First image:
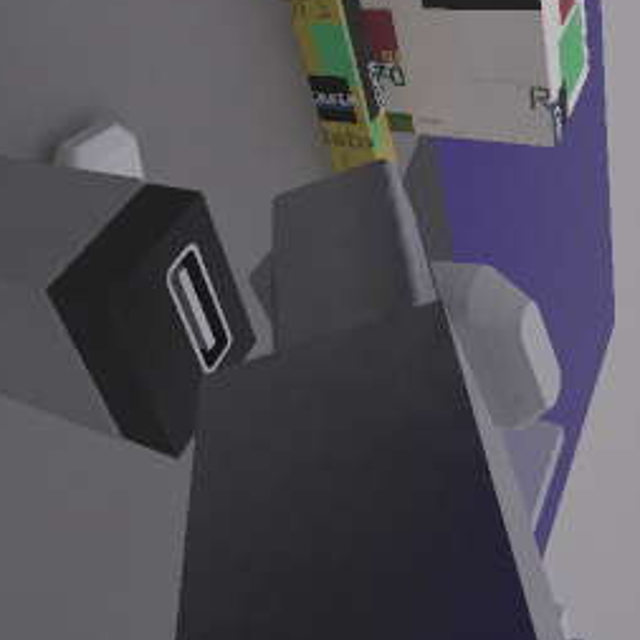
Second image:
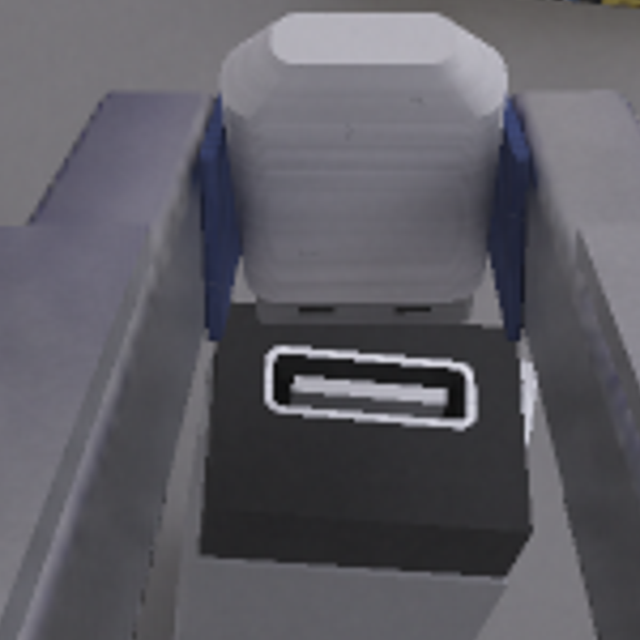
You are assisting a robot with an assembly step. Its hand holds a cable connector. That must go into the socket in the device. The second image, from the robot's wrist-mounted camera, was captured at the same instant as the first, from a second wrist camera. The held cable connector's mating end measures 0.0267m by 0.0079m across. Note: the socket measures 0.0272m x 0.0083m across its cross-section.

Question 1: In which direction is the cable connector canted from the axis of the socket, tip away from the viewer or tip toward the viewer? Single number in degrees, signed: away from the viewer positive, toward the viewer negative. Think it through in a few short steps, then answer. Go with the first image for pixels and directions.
If it were straight, the cable connector would be seen about 61° from end-on
It's seen about 52° from end-on
Its back end leans 61 - 52 = 9° toward the viewer, so its tip points away from the viewer
Answer: 9
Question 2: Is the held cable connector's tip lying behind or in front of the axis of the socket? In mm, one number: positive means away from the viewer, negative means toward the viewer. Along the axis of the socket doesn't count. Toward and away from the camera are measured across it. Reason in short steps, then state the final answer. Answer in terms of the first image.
The first image: tip at [286, 317], socket at [200, 310]
The second image: tip at [364, 297], socket at [371, 387]
Let g be the gap along the axis, d the offset away from the first image's camera, and s the offset downward in the first image
s ≈ -2.6 mm
In the first image it looks 15.6 mm out along the axis: 0.82 g + 0.57 d + 0.01 s = 15.6
In the second image it looks -4.4 mm across the axis (right is positive): 0.6 d + 0.8 s = -4.4
Solving: g = 21.7 mm, d = -3.9 mm
Answer: -3.9
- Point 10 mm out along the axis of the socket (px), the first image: [241, 321]
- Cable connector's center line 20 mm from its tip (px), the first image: [378, 331]
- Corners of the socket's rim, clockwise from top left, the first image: [192, 246], [229, 341], [208, 372], [168, 275]
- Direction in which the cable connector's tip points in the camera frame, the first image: [-0.76, 0.05, 0.65]
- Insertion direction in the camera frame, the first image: [-0.83, -0.08, 0.55]
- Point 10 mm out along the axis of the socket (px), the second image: [384, 348]
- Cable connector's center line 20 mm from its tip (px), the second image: [364, 204]
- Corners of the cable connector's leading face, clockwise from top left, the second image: [259, 272], [469, 271], [472, 324], [256, 325]
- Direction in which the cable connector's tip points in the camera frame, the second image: [-0.01, 0.61, 0.80]
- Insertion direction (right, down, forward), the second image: [-0.18, 0.62, 0.76]
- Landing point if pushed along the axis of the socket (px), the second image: [338, 385]
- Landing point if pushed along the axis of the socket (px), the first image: [193, 294]
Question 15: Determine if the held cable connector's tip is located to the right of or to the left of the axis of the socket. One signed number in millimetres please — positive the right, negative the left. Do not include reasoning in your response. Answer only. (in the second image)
-4.4
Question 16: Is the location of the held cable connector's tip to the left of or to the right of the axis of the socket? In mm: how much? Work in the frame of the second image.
Left, 4.4 mm
